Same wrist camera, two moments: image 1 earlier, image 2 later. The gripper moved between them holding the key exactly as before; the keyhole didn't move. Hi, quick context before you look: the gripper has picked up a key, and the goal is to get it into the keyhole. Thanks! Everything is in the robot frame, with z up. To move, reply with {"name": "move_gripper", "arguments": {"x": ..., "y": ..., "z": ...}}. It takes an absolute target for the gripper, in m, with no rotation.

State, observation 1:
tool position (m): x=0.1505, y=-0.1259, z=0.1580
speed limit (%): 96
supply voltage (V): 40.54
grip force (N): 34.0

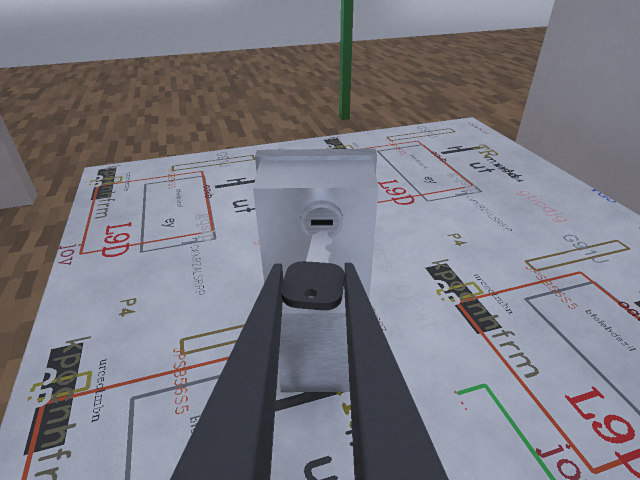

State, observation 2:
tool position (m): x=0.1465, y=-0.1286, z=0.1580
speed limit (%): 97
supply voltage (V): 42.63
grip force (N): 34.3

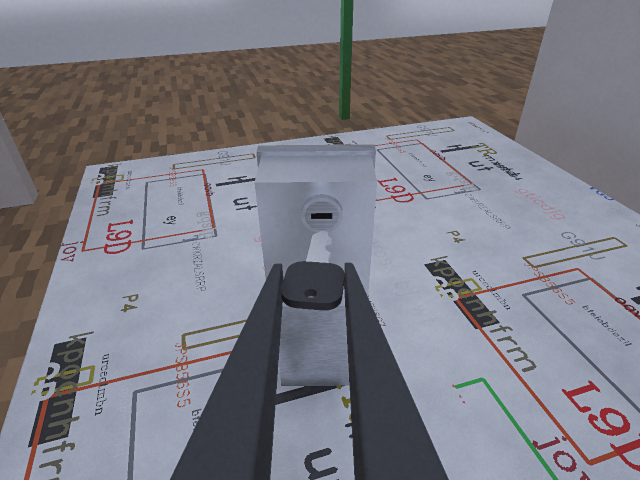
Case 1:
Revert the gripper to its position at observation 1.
{"name": "move_gripper", "arguments": {"x": 0.1505, "y": -0.1259, "z": 0.1580}}
